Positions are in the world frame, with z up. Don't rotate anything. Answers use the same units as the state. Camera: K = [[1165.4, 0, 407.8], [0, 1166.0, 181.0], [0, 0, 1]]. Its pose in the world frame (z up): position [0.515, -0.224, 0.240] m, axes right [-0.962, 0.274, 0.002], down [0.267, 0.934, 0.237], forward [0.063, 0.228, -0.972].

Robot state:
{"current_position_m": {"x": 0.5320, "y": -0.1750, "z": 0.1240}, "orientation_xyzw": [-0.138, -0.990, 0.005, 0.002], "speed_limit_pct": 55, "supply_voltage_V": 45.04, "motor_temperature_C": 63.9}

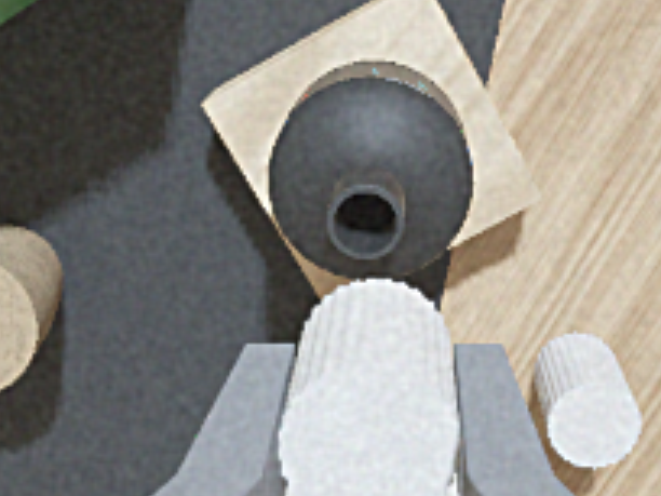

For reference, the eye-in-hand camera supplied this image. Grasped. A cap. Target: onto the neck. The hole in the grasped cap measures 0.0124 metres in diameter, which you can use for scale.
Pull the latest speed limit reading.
55%

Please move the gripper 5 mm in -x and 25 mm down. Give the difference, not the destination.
{"x": -0.0050, "y": 0.0000, "z": -0.0250}

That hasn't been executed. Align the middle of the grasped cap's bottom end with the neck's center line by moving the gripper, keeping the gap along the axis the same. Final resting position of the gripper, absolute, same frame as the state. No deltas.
{"x": 0.5326, "y": -0.1811, "z": 0.1240}
